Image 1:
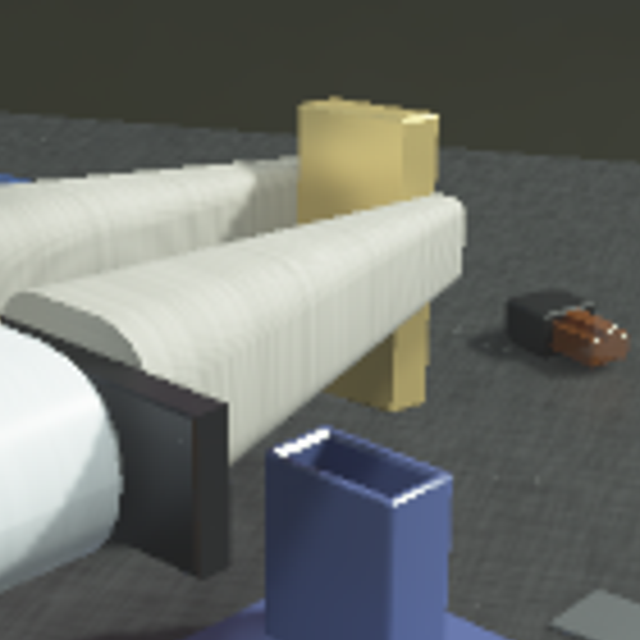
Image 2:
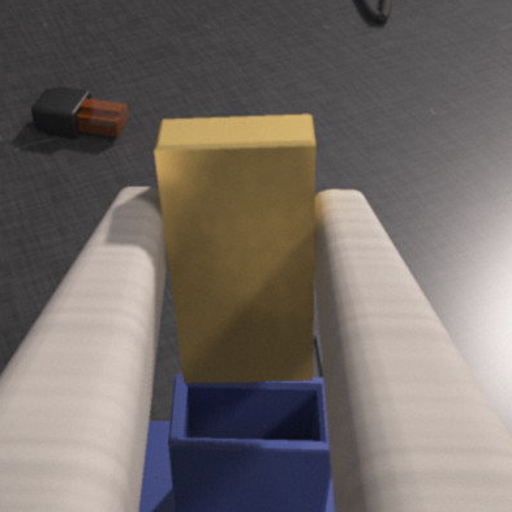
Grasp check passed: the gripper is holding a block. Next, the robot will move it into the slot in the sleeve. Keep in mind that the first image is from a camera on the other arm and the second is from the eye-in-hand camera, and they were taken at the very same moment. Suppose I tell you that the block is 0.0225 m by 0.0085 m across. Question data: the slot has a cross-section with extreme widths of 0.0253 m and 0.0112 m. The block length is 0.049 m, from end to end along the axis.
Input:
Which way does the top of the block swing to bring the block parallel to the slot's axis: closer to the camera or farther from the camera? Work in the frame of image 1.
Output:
Closer

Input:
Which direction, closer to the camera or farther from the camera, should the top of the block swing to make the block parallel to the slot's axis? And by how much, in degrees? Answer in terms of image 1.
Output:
Closer, 6°
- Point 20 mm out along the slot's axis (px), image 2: (254, 342)
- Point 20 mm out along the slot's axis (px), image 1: (358, 355)

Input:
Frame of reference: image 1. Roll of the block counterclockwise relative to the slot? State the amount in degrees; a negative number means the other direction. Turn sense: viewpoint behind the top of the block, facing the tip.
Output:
0
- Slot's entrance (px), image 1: (356, 462)
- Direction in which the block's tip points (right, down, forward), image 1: [-0.01, 0.93, 0.37]
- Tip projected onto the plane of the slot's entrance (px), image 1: (356, 459)
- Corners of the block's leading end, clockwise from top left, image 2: (190, 351), (307, 349), (309, 380), (187, 382)
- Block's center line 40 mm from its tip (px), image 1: (366, 161)
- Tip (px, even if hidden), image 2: (248, 365)

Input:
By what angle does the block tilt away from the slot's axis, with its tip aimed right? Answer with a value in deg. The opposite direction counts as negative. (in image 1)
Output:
-1

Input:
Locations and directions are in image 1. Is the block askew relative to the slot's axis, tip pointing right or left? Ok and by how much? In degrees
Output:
Left, 1°

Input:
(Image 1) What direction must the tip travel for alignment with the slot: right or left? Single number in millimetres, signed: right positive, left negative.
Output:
0.0
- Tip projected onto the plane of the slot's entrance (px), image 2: (247, 405)
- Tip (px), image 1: (357, 395)
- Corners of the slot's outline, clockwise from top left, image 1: (282, 451), (326, 432), (433, 474), (390, 495)

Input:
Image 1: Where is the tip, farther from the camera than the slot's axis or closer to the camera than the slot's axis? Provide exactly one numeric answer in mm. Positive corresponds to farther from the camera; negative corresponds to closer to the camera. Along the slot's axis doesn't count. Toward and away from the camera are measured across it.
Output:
+1.4
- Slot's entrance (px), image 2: (252, 410)
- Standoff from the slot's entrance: 12.1 mm
